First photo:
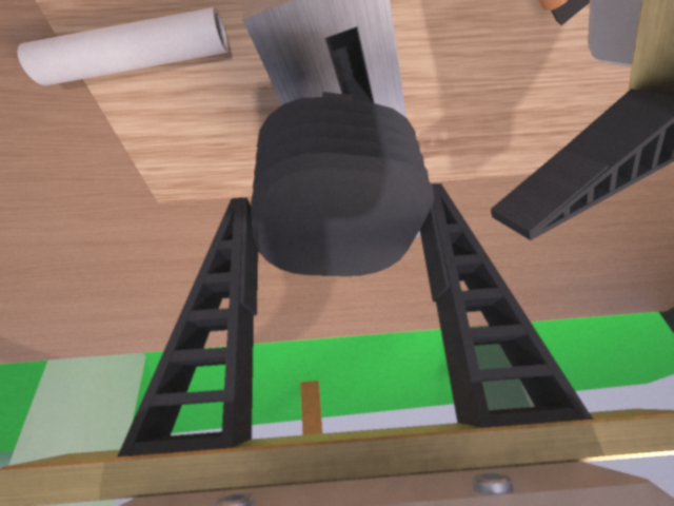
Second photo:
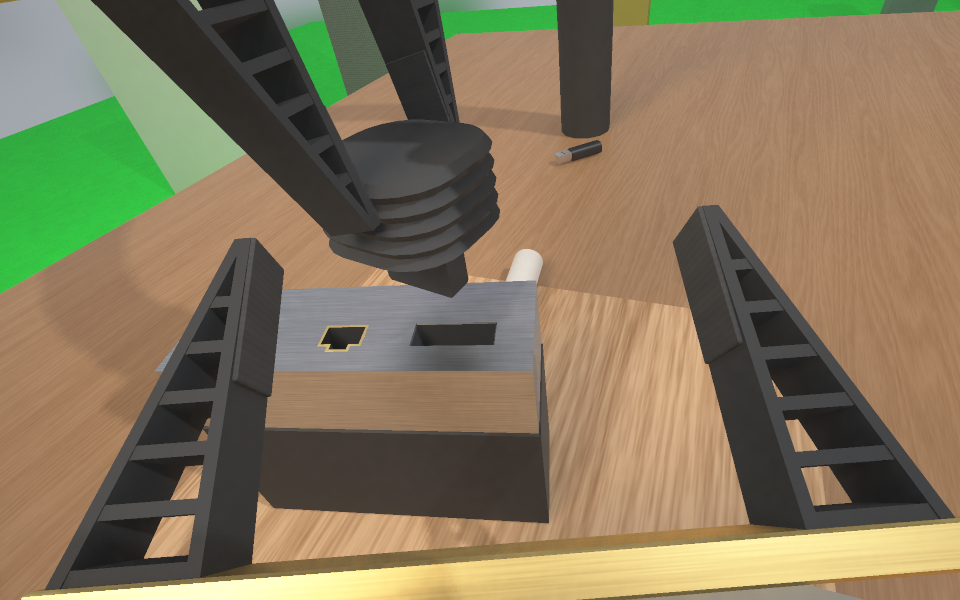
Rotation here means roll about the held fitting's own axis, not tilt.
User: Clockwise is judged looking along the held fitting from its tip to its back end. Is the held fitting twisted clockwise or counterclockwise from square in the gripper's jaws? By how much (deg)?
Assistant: 11° counterclockwise

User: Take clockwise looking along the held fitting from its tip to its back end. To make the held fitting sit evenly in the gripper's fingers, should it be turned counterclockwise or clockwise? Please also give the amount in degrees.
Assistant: 11° clockwise
